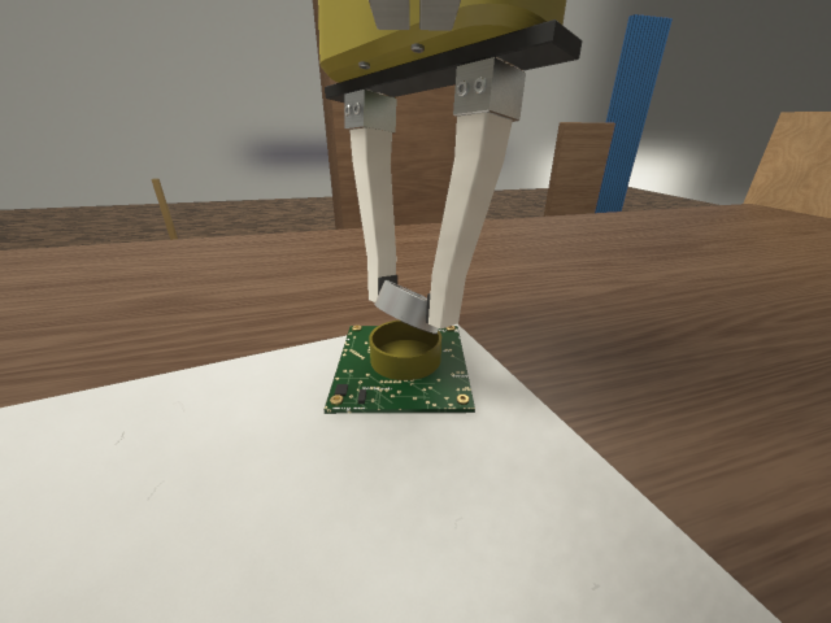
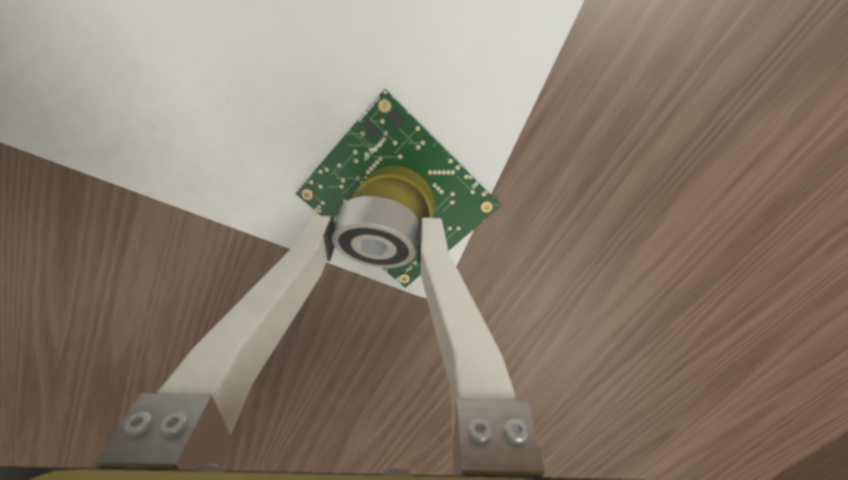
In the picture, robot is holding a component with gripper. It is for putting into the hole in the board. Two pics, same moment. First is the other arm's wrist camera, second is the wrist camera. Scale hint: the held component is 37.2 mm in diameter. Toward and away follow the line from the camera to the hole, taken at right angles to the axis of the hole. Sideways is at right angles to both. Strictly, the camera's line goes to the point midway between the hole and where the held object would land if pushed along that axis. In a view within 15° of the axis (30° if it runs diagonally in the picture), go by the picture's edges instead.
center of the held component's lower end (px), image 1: (406, 317)
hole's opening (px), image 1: (405, 336)
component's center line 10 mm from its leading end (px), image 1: (413, 301)
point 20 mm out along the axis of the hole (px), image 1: (405, 305)
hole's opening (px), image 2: (391, 214)
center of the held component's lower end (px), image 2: (379, 221)
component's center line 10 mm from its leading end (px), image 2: (375, 240)
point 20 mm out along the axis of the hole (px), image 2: (383, 231)
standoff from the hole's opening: 14.2 mm
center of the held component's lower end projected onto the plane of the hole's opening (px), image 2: (385, 210)
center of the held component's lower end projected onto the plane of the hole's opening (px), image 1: (406, 340)

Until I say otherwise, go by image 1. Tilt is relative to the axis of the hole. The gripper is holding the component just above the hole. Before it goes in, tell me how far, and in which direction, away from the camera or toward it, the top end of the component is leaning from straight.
20.9 degrees, away from the camera

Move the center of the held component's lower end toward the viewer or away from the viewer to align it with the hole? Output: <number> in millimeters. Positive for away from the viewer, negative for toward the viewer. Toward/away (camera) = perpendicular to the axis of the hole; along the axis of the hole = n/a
+3.6

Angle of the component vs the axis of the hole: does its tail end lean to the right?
yes

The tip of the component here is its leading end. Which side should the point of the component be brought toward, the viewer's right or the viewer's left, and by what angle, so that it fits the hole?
The viewer's right, 25.1°

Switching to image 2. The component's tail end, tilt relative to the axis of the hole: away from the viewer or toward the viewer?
away

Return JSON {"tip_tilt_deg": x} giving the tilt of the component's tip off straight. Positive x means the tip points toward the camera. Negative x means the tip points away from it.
{"tip_tilt_deg": 30.6}
